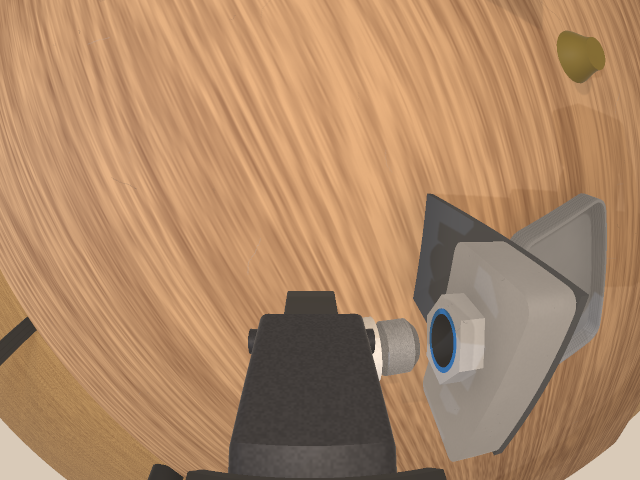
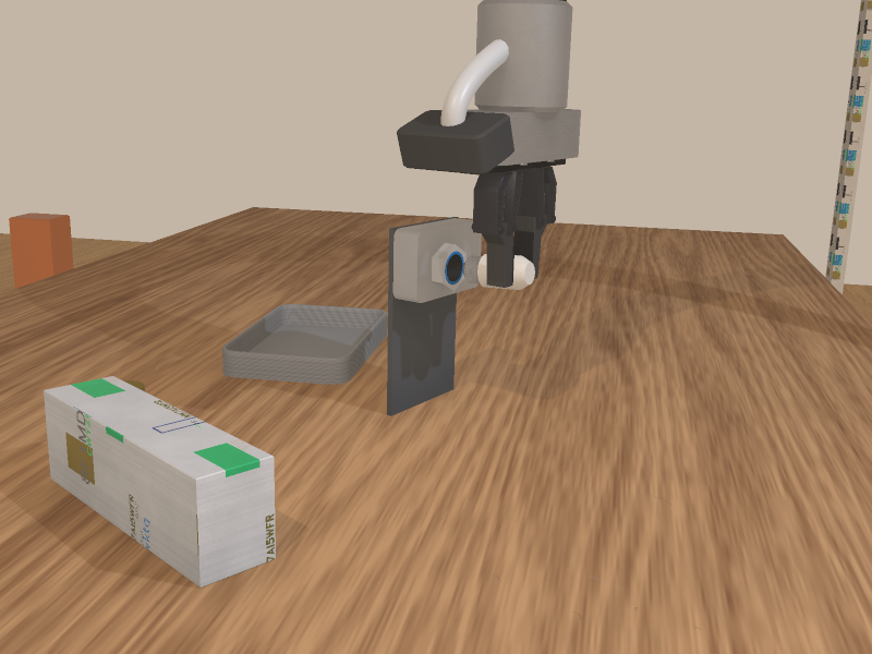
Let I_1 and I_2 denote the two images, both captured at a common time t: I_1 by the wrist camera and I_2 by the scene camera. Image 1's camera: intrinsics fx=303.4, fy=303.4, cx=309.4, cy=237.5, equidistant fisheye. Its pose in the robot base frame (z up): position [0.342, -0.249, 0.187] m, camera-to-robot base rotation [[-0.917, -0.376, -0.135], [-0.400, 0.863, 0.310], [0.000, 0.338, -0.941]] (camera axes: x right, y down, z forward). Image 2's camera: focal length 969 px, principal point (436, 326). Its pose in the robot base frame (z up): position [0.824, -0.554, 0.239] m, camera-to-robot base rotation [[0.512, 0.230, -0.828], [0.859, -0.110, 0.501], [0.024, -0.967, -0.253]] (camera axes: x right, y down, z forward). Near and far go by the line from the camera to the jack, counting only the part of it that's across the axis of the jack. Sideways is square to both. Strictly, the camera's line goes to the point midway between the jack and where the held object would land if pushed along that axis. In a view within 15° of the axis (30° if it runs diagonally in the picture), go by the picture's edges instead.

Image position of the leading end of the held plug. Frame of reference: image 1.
(412, 343)
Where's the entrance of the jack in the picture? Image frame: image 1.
(441, 340)
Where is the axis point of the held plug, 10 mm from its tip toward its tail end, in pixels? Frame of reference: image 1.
(384, 348)
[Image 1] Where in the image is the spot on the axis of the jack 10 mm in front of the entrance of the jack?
(415, 343)
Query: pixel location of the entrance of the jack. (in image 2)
(454, 268)
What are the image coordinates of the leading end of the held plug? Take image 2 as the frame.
(468, 269)
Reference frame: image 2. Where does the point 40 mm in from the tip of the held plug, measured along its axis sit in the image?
(520, 272)
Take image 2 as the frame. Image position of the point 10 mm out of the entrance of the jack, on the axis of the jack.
(466, 270)
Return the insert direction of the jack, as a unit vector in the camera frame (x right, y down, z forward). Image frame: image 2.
[-0.81, -0.17, 0.56]
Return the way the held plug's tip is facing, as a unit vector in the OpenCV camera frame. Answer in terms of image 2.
[-0.84, -0.09, 0.53]
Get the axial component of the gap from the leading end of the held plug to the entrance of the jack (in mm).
11.3 mm
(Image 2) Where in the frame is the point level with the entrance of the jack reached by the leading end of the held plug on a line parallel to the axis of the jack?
(454, 266)
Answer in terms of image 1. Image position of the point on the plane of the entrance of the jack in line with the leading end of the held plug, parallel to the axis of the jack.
(442, 341)
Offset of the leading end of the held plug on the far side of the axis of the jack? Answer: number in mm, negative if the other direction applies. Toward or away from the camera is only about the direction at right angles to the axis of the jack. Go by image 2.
-0.7
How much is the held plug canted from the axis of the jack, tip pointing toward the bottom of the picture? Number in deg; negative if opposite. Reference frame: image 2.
+4
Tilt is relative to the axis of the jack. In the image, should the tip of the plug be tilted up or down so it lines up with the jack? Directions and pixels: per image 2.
up
